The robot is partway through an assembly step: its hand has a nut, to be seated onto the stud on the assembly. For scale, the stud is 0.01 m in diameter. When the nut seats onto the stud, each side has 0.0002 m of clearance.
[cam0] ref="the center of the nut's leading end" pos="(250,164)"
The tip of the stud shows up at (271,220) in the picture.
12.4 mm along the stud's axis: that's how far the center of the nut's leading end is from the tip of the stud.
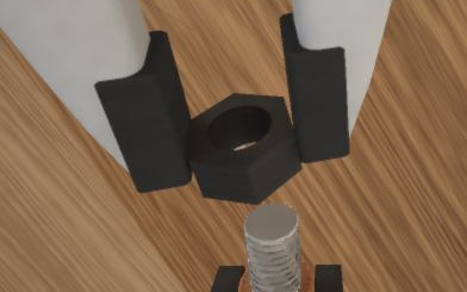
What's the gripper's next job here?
Tilt the nut's back end 8 deg to the right and 7 deg further from the camera, pivoting on its leading end. Shift the nut 3 mm to the right and 1 mm nearer to the camera. Then slide it straight on.

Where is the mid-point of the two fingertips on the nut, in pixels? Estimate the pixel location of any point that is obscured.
(245,147)

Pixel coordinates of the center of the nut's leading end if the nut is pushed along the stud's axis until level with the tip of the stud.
(256,220)

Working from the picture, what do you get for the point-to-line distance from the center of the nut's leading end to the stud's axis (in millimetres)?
3 mm
